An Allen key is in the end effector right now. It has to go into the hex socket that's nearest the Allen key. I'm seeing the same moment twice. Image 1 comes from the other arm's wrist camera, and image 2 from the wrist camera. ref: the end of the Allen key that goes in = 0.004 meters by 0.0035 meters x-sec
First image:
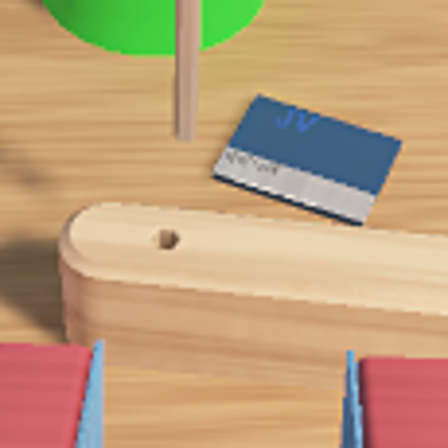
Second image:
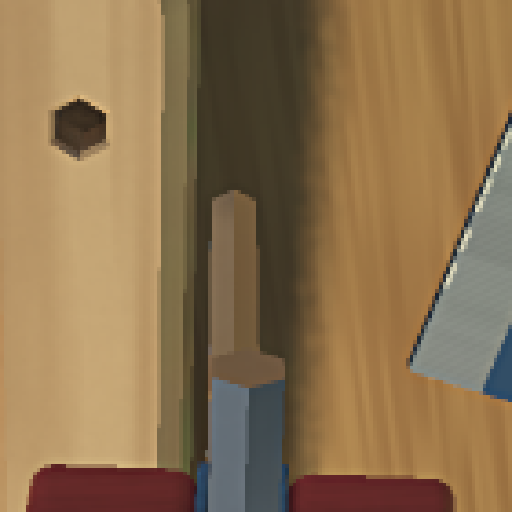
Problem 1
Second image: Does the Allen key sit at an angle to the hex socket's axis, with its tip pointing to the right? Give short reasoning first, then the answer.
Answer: Tip at [233, 211]
30 mm back along its center line: [233, 393]
If it were straight, that would be at [219, 394]
The difference has a component of 13.8 px to the right
At about 14.5 px/mm, that's 13.8 / 14.5 = 1.0 mm
Its back end leans asin(1.0 / 30) = 2° that way, so its tip points to the left
Answer: No
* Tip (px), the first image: [185, 136]
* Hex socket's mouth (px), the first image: [164, 238]
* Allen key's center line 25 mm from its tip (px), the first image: [187, 21]
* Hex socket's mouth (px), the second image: [79, 127]
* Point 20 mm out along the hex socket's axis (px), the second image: [57, 230]
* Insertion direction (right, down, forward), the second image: [0.03, -0.52, 0.86]
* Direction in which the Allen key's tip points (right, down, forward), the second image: [0.00, -0.52, 0.86]
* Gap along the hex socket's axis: 11.6 mm
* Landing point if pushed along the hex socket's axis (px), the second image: [238, 152]
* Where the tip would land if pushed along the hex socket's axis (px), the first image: [184, 182]
